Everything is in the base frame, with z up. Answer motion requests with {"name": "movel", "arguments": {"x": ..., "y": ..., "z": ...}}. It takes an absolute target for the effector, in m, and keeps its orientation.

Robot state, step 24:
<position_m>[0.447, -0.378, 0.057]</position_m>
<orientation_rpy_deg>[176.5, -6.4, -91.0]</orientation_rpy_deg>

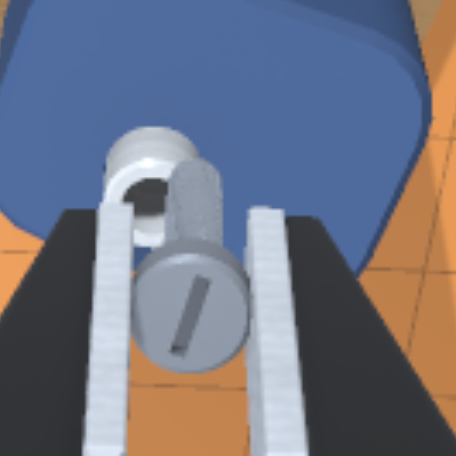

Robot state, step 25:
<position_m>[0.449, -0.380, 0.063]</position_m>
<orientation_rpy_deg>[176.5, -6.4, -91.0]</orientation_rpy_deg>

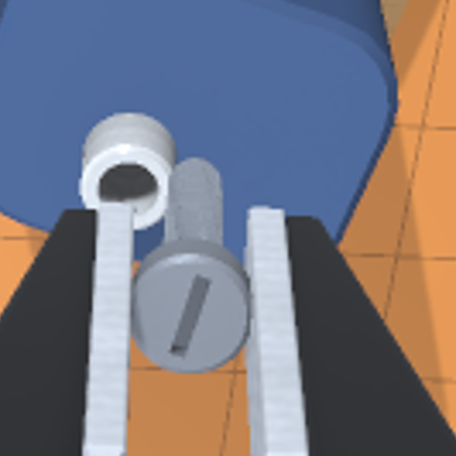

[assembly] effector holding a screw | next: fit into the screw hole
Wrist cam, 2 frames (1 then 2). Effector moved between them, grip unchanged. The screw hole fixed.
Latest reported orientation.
[176.5, -6.4, -91.0]
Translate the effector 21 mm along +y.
{"name": "movel", "arguments": {"x": 0.449, "y": -0.359, "z": 0.063}}
